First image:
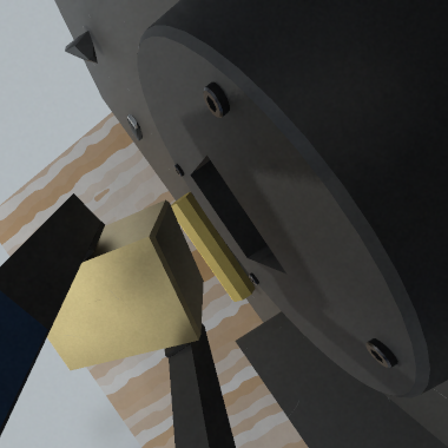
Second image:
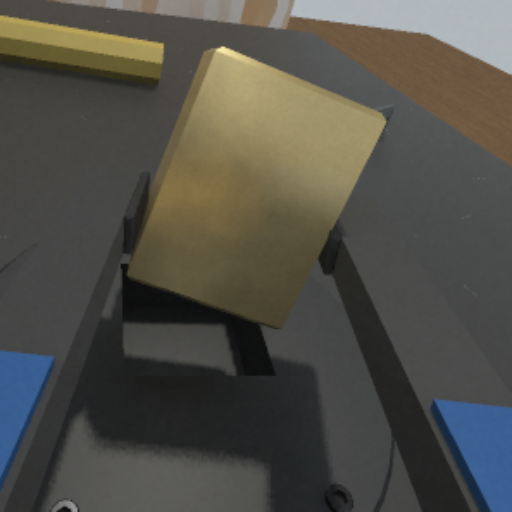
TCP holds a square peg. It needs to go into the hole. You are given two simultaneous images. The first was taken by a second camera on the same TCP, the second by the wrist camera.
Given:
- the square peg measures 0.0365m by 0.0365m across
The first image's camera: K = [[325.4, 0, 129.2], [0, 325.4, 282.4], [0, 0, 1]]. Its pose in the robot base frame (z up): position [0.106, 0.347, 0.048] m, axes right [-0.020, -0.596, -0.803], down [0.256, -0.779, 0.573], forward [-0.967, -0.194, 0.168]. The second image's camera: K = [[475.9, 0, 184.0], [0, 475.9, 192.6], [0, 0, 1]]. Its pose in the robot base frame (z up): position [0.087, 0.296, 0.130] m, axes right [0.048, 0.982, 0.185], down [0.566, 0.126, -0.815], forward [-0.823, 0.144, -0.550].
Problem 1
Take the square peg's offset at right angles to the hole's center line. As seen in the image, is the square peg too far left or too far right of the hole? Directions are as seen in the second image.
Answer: Too far left

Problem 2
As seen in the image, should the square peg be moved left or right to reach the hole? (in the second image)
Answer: Right

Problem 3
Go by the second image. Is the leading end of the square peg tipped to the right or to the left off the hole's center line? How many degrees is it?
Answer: left, 7 degrees

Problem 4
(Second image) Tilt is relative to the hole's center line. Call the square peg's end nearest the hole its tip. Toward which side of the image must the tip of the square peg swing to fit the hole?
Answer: Right

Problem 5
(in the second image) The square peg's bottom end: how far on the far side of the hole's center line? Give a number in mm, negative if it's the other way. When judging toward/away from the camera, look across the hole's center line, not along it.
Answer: -5

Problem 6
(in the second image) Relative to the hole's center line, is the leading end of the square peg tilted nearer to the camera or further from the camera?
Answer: nearer

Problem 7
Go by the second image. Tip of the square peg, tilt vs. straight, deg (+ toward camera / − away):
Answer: 20°

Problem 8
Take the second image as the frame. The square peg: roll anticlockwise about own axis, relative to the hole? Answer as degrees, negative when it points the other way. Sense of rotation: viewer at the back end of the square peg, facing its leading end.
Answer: -12

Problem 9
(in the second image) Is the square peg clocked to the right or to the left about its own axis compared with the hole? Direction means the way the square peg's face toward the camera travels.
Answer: left

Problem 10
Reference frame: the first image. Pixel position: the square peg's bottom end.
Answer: [184, 263]

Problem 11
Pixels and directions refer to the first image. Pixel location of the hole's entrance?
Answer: [231, 216]

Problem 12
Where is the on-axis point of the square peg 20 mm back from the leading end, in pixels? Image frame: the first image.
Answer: [131, 281]

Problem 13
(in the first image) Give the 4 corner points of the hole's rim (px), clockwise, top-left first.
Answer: [207, 155], [287, 274], [247, 258], [190, 175]

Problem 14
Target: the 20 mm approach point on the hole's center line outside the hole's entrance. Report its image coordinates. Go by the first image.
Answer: [181, 252]

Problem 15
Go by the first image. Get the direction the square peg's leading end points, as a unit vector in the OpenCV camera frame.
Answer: [0.87, -0.30, -0.39]

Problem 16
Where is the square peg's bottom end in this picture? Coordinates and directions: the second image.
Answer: [199, 271]

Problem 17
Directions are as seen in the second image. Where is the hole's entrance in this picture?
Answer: [191, 314]

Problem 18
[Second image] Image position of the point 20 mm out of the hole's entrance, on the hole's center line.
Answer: [206, 263]

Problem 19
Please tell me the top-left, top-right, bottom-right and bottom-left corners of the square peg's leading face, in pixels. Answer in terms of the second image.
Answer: [140, 225], [250, 265], [273, 328], [130, 279]

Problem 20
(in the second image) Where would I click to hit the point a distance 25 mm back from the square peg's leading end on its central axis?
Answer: [238, 182]

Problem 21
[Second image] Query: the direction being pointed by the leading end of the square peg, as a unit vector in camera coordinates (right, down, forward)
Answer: [-0.37, 0.90, 0.25]

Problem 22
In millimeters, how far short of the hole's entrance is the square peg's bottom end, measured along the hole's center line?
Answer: 21 mm

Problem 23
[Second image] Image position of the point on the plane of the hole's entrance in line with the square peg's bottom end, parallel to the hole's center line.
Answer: [183, 326]

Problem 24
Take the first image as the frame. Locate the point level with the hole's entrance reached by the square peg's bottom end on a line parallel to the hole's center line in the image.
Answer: [239, 224]
